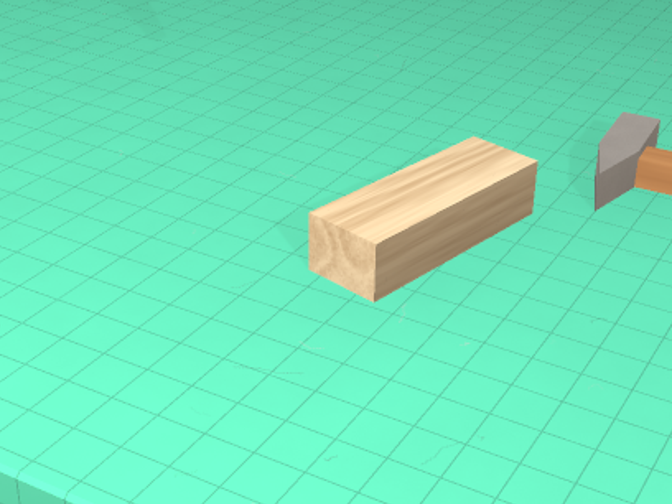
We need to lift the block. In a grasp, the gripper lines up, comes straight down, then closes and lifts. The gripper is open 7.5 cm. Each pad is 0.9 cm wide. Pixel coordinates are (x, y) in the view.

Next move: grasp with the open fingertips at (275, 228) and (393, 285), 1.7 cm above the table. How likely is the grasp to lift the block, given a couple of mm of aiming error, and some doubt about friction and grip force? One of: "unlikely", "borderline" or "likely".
borderline
